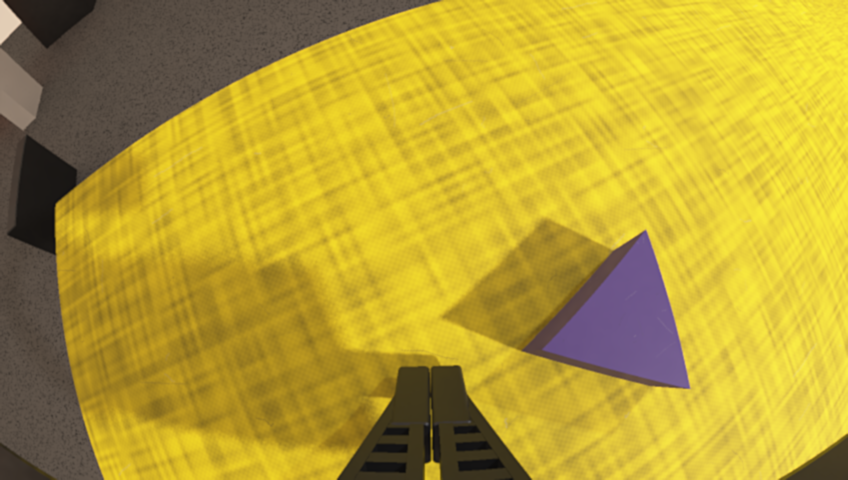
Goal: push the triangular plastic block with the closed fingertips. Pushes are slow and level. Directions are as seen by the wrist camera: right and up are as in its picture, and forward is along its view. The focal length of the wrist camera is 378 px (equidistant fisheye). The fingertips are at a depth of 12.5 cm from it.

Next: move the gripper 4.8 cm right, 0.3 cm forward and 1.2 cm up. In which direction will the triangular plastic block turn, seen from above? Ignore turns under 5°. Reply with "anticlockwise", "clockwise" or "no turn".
no turn
